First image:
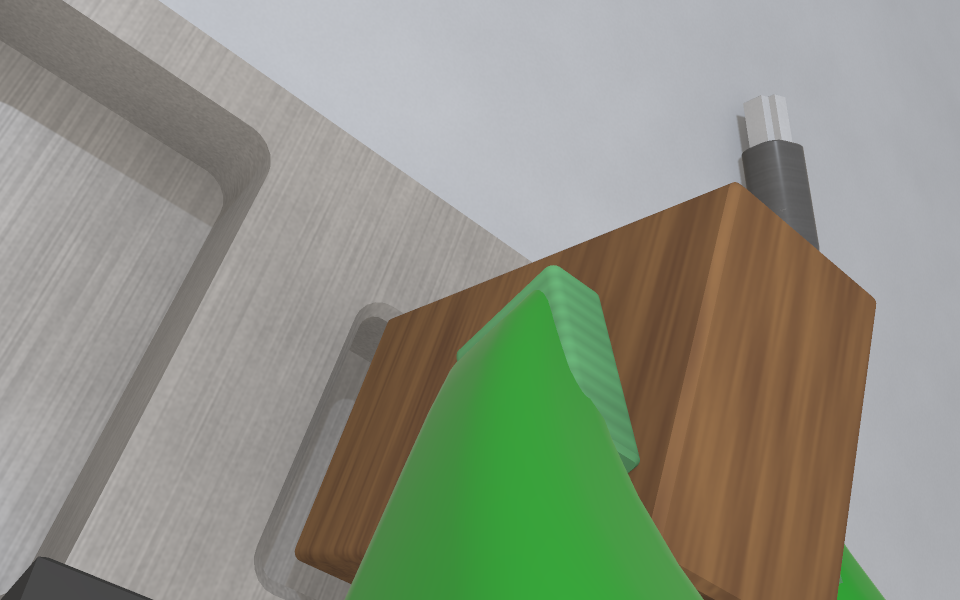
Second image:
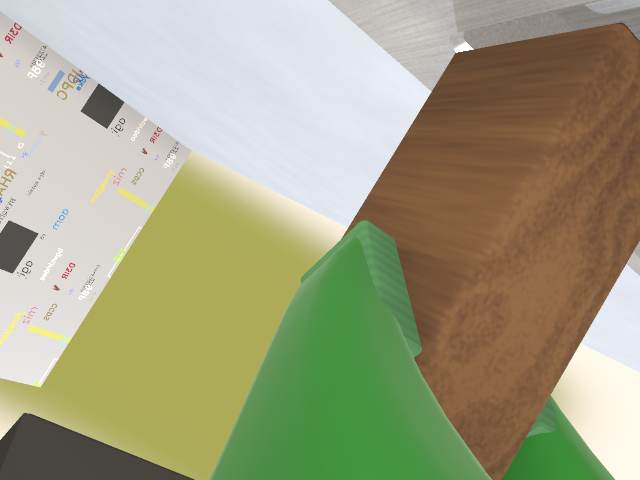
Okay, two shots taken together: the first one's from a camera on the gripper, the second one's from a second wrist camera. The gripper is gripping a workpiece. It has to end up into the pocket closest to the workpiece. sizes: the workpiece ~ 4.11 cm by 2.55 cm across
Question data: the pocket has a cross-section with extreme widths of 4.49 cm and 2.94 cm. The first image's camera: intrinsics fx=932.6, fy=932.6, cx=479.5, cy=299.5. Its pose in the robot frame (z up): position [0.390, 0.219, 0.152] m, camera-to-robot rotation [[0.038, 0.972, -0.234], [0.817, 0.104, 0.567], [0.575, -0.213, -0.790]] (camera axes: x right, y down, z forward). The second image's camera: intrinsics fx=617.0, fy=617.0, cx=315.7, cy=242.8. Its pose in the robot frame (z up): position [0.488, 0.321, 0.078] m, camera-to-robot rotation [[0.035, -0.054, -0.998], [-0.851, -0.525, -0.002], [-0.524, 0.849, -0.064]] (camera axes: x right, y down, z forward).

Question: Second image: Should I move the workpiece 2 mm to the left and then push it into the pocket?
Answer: Not yet. That move goes the wrong way. Shift the workpiece 2 mm to the right. Then guide it straight in.
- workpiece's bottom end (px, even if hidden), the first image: [407, 464]
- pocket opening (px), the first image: [396, 470]
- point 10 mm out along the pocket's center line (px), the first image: [429, 466]
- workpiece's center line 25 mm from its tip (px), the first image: [499, 450]
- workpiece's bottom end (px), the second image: [568, 81]
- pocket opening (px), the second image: [580, 78]
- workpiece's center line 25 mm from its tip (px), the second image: [498, 198]
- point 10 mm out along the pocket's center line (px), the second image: [552, 125]
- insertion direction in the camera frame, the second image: [0.52, -0.85, 0.06]
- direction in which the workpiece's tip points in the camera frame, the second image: [0.52, -0.85, 0.06]
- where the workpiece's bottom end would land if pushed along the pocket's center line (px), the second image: [571, 76]
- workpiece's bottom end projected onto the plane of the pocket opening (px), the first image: [403, 464]
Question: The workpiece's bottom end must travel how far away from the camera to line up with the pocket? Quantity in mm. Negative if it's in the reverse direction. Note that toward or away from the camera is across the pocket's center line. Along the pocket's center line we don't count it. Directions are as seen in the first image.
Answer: -1
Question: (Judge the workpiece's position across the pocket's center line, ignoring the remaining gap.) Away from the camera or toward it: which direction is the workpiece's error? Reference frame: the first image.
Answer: Away from the camera.
